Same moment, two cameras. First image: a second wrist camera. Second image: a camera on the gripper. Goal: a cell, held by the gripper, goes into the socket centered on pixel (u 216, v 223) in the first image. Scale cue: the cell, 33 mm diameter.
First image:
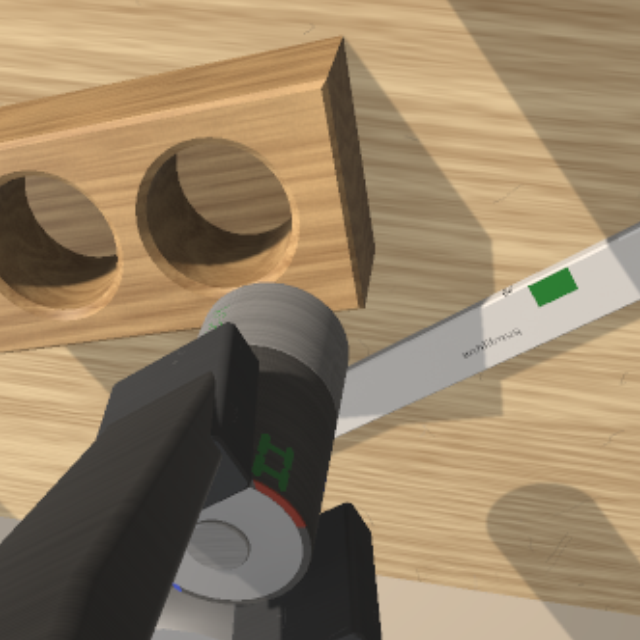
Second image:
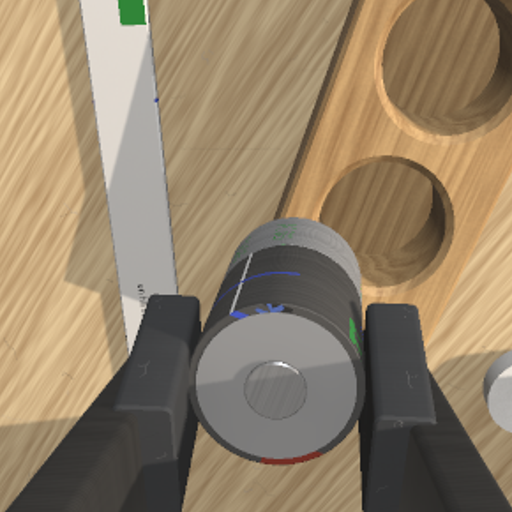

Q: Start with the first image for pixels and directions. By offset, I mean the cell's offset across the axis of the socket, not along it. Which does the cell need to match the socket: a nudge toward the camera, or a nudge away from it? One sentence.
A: It needs a nudge toward the camera.
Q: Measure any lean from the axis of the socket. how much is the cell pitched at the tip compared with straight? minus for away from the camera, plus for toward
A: +1.9°
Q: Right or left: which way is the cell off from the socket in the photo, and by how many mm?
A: Right, 22.2 mm
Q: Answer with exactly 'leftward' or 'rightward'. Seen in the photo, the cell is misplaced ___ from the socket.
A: rightward
